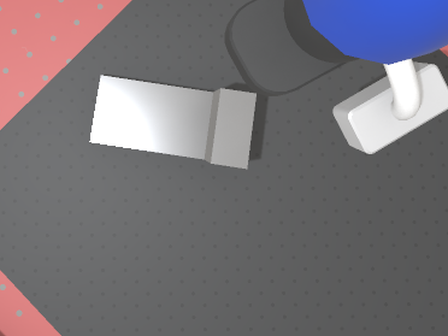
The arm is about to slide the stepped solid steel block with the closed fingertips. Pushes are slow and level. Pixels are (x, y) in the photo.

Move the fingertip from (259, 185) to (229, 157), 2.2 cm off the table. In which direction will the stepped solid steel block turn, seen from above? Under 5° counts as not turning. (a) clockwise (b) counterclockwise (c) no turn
c
